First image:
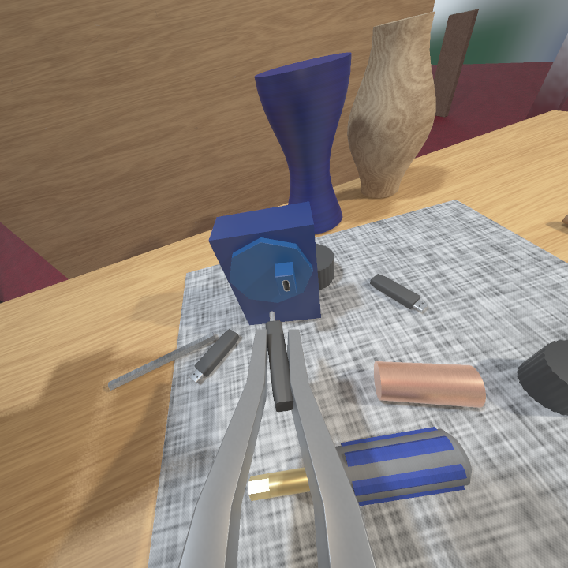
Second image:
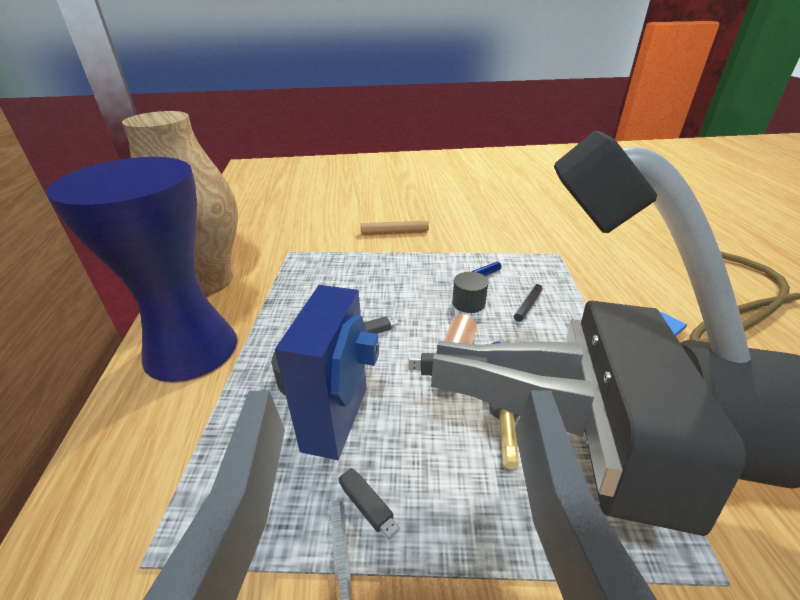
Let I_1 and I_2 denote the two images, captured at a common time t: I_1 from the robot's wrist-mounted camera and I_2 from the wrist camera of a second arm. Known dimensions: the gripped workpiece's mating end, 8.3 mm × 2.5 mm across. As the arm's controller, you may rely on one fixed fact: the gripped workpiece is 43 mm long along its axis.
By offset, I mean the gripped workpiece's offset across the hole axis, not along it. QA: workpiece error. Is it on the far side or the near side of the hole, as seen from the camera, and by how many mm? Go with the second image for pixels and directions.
Near side, 6.2 mm
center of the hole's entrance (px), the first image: (286, 285)
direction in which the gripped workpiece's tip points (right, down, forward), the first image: [-0.13, -0.67, 0.73]
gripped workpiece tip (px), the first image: (272, 316)
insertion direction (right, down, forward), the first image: [0.00, -0.72, 0.69]

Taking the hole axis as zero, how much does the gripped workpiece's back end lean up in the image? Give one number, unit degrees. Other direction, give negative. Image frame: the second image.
7

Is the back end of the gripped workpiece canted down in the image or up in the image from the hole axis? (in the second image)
up
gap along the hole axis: 20.8 mm
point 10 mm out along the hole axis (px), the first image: (286, 299)

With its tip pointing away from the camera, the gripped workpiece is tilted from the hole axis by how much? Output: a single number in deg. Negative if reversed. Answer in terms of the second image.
-4

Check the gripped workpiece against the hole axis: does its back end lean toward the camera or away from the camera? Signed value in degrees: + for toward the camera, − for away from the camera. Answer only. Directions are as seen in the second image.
-4
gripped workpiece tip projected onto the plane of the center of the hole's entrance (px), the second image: (372, 358)
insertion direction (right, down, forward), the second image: [-0.97, -0.13, 0.19]
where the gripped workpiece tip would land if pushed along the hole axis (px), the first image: (272, 286)
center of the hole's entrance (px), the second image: (376, 350)

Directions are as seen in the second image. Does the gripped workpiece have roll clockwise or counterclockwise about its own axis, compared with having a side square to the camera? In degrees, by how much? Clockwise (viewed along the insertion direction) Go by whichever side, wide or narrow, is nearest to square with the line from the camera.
Unclear from this view: somewhere between 12 degrees counterclockwise and 44 degrees counterclockwise. A closer look or another angle would help.
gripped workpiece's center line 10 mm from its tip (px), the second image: (426, 364)

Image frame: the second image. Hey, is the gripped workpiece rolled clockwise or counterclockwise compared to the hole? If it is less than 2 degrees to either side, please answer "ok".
clockwise

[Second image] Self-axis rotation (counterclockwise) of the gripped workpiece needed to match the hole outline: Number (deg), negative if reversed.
10
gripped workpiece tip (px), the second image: (408, 363)
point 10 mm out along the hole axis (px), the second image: (393, 352)
